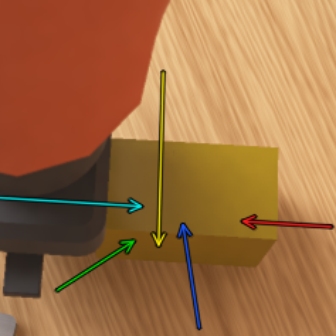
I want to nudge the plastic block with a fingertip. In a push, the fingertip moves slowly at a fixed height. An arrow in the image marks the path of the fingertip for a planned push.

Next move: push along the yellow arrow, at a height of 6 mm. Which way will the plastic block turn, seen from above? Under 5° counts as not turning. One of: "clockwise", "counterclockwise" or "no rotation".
counterclockwise

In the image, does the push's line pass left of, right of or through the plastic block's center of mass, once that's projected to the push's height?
Left of it

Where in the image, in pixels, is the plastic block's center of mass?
[182, 205]

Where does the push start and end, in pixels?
From [163, 71] to [158, 245]
